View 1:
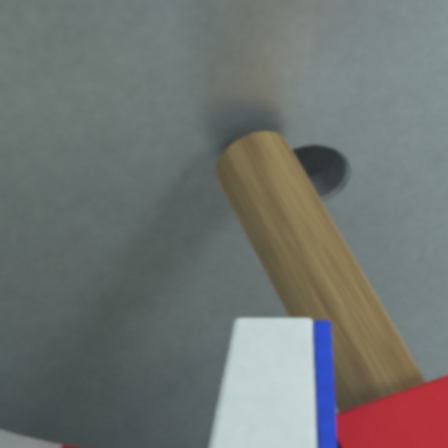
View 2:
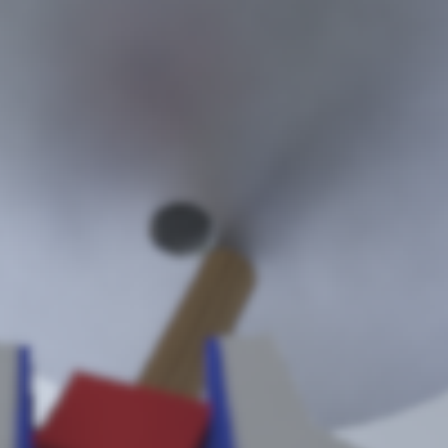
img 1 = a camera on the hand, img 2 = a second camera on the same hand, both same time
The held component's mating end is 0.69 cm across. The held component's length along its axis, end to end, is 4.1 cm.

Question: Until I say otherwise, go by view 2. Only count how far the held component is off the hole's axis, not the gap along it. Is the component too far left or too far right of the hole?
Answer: right
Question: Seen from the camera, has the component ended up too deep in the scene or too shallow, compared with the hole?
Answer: Too deep
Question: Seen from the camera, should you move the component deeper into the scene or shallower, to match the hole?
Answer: Shallower
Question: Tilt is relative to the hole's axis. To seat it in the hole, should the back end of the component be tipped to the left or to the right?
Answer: right
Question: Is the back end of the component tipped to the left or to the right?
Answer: left
